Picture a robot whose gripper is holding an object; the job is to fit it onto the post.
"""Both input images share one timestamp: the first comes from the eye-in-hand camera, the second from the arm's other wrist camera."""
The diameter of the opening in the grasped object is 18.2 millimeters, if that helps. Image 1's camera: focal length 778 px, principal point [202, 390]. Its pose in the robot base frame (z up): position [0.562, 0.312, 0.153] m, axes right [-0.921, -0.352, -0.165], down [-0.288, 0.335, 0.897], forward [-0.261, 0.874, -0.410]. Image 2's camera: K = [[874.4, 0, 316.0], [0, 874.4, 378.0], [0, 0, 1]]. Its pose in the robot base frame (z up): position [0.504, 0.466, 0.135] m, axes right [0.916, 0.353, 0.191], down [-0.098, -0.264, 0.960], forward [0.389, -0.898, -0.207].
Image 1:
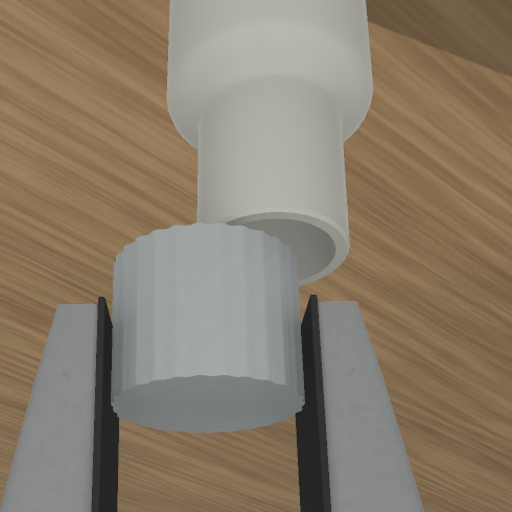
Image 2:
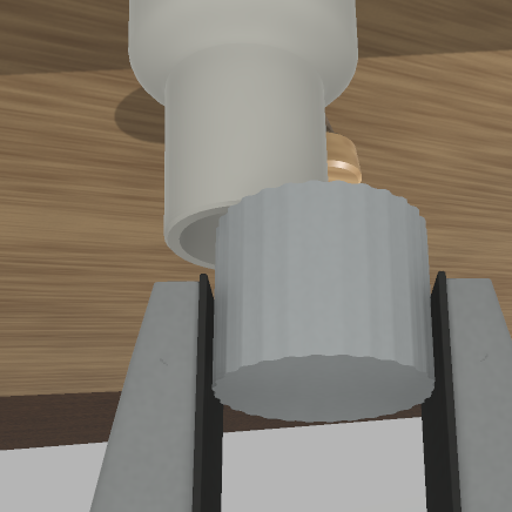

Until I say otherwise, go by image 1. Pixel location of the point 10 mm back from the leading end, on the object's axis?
[206, 348]

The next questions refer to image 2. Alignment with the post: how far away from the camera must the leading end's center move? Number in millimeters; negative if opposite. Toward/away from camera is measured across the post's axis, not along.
+3

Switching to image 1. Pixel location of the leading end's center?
[205, 270]

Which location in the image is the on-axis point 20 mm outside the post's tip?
[276, 416]

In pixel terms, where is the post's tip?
[272, 254]

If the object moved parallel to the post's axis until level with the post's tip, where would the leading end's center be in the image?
[205, 264]

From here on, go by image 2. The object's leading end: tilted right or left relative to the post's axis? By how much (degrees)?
1 deg right

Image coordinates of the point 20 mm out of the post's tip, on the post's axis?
[251, 424]

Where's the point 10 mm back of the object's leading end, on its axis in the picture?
[322, 324]

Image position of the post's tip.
[248, 241]

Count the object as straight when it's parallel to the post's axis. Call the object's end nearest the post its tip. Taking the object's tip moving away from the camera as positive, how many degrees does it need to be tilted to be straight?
-3°

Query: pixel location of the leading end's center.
[321, 235]

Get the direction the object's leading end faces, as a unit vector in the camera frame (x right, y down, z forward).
[-0.01, -0.95, 0.32]

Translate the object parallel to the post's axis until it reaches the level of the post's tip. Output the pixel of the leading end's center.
[321, 228]
